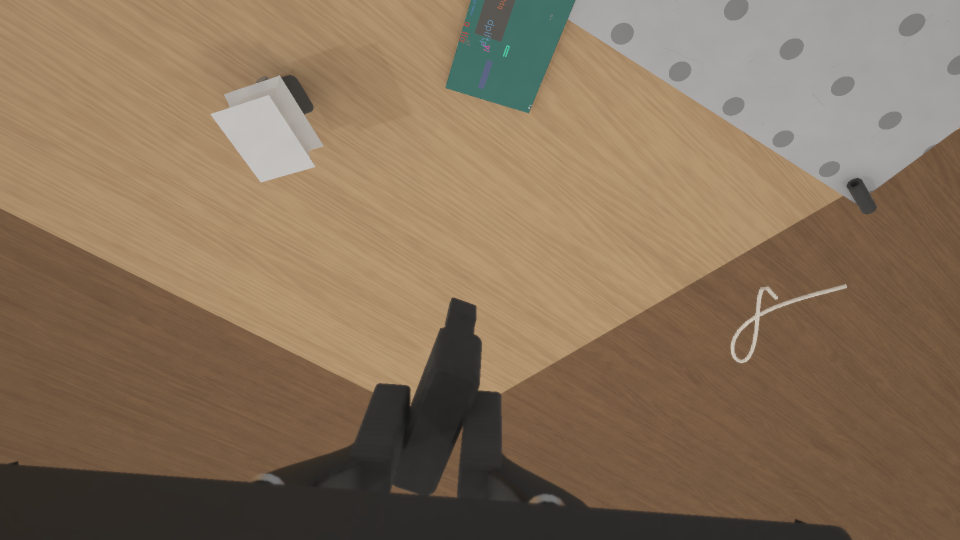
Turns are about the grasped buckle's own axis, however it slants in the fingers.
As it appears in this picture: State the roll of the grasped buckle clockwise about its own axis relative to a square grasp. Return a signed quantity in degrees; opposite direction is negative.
17
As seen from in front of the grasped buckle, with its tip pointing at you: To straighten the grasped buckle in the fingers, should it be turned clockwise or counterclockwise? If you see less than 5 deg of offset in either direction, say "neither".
clockwise
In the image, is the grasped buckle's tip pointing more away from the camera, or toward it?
away
